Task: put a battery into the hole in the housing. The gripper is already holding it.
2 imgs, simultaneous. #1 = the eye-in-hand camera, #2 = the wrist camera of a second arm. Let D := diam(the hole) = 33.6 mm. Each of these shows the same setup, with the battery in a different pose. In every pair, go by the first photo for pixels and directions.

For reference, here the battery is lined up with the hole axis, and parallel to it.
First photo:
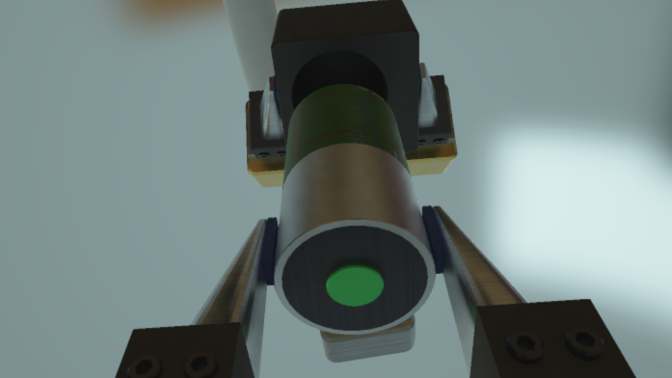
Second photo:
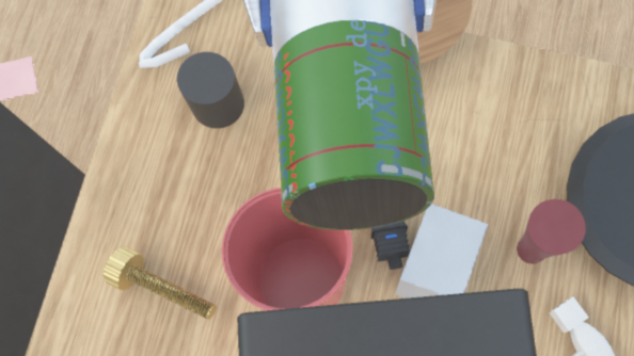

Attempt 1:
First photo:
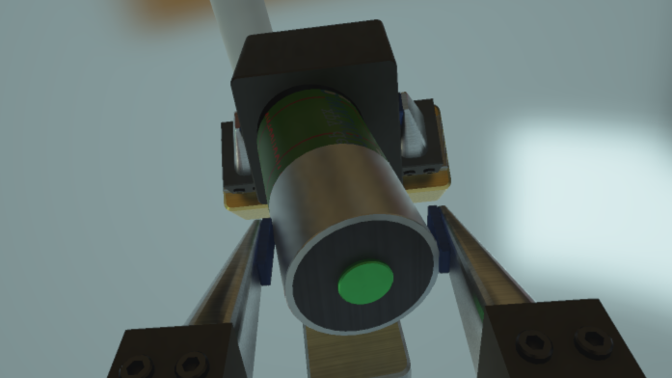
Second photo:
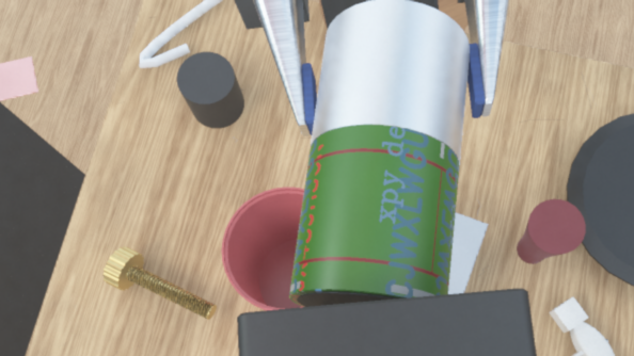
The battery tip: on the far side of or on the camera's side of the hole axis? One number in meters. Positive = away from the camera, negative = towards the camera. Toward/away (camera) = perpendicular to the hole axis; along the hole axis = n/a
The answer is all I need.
0.000
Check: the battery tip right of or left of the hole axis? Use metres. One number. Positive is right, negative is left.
0.000
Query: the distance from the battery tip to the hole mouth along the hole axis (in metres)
0.003 m
